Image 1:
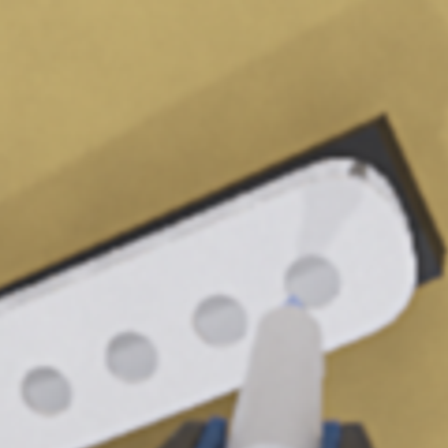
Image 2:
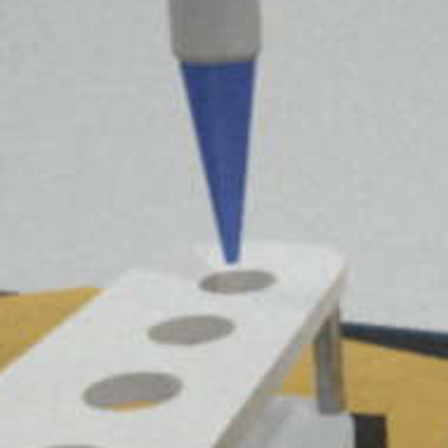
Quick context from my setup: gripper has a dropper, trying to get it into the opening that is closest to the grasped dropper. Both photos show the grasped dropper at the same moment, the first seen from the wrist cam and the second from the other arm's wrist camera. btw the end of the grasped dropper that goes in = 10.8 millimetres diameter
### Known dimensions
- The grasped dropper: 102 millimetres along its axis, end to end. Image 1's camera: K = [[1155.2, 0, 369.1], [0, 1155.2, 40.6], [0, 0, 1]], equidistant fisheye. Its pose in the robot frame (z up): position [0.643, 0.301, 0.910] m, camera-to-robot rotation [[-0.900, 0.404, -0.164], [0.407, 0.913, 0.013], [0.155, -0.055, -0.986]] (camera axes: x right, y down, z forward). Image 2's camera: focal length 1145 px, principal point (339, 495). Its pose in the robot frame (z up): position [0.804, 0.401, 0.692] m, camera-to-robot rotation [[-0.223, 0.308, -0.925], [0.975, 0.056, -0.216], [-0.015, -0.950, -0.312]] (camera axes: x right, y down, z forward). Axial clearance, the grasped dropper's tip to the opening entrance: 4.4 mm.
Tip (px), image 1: (293, 299)
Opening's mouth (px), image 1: (312, 282)
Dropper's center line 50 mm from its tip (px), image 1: (284, 371)
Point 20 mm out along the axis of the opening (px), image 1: (307, 305)
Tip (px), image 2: (232, 262)
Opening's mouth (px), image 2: (237, 281)
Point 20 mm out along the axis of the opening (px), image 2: (225, 148)
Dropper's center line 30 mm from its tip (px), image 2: (216, 45)
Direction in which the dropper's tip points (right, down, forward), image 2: [0.03, 0.90, 0.44]
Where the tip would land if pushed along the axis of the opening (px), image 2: (234, 291)
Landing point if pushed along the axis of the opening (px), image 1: (294, 294)
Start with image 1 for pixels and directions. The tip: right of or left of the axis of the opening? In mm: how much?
Left, 3.8 mm
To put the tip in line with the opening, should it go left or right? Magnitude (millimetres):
Right, 3.8 mm
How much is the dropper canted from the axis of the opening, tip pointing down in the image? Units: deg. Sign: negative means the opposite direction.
0
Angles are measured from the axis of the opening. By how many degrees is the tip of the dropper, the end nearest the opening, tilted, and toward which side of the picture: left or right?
2° to the left
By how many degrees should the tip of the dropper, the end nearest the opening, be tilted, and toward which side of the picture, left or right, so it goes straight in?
2° to the right
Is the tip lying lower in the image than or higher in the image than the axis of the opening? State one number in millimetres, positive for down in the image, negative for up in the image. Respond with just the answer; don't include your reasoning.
2.7
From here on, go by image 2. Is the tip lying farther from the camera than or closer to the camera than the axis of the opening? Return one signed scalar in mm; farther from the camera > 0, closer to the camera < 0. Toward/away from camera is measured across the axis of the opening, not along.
-4.6
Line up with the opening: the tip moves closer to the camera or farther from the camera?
Farther
